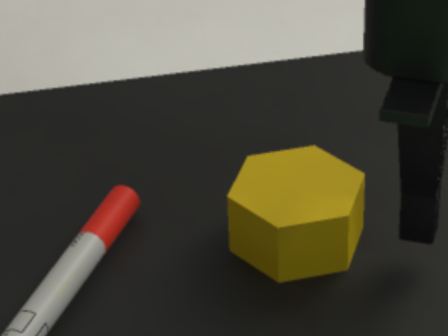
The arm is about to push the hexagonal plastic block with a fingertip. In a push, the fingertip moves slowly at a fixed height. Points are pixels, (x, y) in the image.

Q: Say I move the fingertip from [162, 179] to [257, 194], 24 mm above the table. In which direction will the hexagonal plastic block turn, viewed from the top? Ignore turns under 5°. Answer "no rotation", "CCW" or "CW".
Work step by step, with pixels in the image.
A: In the image, it goes mostly right.
The center of mass is at [297, 212]. Projected to the push's height, it's at [296, 201].
The push's line passes through the center of mass.
Pushing right, through the center of mass, slides it with almost no turn.
Answer: no rotation
